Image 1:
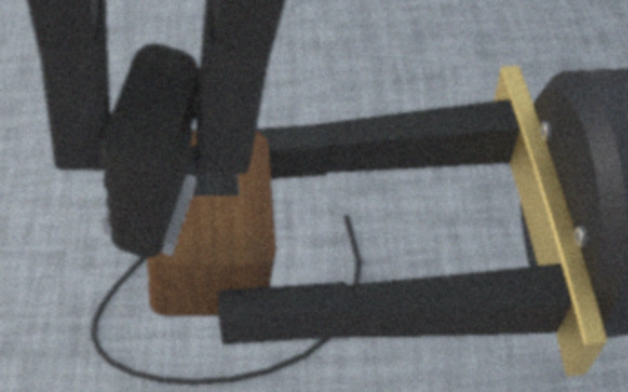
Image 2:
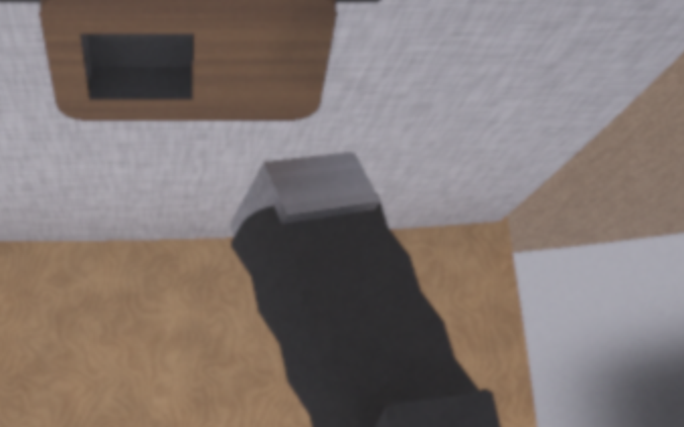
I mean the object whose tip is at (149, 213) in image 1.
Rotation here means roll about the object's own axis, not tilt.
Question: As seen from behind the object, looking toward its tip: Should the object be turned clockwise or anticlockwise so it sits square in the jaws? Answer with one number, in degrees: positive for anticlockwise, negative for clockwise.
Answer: +17
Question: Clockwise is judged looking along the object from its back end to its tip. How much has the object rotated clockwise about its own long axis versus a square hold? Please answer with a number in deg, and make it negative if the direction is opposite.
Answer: +17
